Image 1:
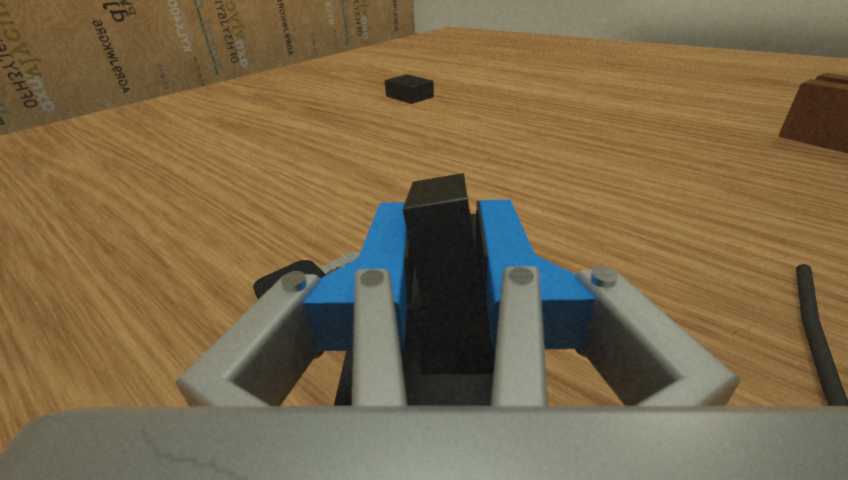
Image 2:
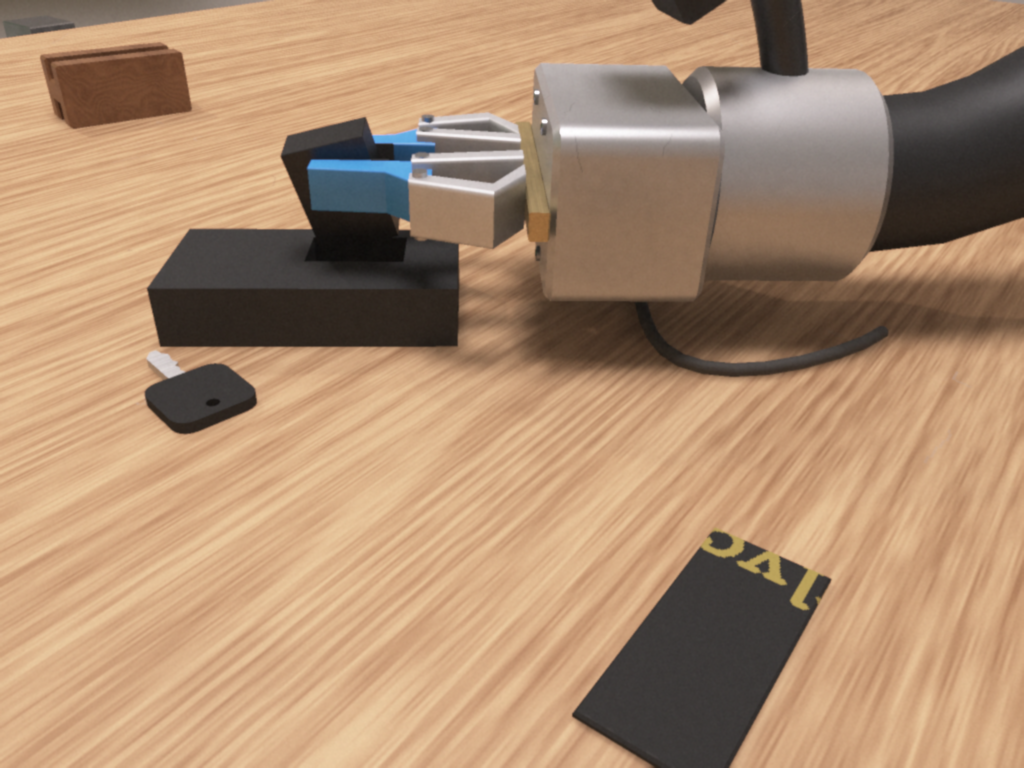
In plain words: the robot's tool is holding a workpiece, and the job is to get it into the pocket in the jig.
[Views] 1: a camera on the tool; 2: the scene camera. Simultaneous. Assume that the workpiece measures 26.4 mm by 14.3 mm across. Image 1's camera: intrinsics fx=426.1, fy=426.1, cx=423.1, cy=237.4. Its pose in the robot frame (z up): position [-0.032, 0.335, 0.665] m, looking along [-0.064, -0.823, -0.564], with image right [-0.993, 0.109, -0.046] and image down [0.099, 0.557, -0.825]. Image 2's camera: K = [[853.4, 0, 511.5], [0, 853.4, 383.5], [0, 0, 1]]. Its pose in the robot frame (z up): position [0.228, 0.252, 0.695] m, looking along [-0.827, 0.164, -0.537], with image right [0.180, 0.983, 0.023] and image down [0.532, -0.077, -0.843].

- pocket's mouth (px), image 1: (458,326)
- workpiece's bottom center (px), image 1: (459,316)
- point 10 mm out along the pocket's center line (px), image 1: (458,300)
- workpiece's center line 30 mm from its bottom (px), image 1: (440,212)
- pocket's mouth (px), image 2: (357,249)
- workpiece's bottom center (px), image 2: (362,233)
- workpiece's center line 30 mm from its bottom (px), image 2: (330,153)
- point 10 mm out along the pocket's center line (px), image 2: (355,221)
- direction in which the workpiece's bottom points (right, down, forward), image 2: [0.22, 0.73, 0.65]
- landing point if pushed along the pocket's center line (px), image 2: (363,249)
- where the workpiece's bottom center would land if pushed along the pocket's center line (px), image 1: (459,331)

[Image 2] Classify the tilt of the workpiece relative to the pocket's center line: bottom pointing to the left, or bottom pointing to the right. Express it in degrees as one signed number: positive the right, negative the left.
+15

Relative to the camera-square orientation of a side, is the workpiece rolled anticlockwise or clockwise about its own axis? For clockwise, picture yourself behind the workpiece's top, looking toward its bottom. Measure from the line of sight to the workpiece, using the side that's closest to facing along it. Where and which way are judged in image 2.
clockwise

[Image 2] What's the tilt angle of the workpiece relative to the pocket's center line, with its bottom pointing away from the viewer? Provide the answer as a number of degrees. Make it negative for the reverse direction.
+7

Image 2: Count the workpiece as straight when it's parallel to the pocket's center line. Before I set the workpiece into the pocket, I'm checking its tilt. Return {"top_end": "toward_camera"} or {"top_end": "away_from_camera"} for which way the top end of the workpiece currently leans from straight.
{"top_end": "toward_camera"}
